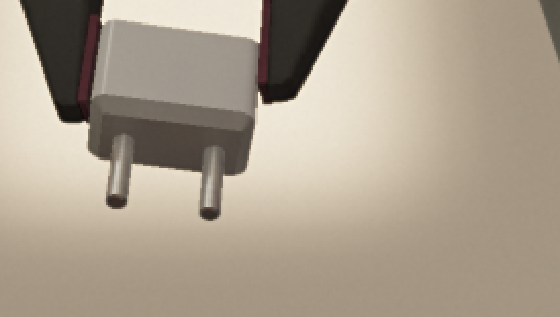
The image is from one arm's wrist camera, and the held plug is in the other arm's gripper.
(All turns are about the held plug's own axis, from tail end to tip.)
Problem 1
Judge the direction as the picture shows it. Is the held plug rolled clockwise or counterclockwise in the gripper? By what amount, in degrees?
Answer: 19 degrees clockwise
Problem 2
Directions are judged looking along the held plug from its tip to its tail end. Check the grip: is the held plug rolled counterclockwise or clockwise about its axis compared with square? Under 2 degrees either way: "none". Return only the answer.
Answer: clockwise
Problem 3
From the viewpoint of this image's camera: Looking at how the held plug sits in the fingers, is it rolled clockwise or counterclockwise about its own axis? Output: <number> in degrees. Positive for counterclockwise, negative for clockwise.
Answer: -19
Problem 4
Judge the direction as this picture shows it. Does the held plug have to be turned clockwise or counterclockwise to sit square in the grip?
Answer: counterclockwise
